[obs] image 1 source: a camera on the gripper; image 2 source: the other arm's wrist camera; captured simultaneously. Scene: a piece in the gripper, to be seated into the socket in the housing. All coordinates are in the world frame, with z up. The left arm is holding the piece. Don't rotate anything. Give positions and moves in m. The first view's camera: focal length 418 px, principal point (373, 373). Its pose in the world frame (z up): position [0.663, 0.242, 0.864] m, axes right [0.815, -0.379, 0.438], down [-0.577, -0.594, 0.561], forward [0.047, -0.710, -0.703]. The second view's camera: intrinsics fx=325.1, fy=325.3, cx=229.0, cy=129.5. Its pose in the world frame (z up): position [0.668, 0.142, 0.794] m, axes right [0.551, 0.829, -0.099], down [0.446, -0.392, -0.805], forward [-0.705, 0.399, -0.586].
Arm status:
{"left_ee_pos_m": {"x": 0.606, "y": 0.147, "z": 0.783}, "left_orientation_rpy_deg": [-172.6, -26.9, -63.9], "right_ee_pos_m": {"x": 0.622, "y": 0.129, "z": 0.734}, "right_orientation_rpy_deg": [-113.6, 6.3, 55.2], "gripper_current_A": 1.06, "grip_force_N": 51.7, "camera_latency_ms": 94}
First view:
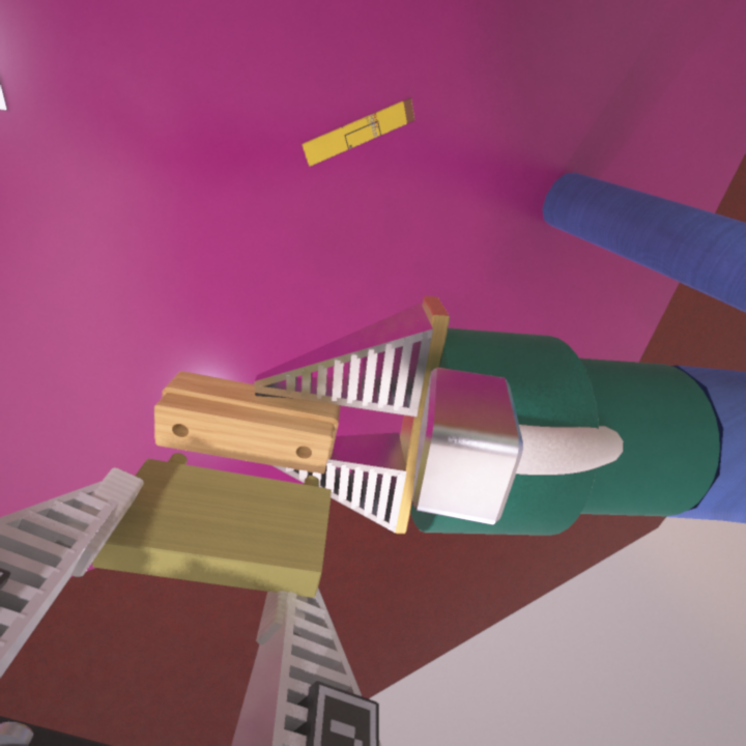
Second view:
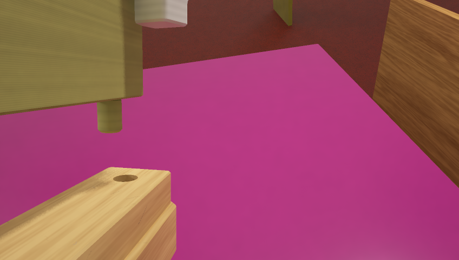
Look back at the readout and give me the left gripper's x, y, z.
{"x": 0.606, "y": 0.147, "z": 0.783}
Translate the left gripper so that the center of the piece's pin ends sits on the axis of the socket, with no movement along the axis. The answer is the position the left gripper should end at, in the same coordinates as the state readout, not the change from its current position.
{"x": 0.603, "y": 0.151, "z": 0.781}
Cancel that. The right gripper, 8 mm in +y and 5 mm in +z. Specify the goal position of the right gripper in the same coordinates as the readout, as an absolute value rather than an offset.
{"x": 0.622, "y": 0.137, "z": 0.739}
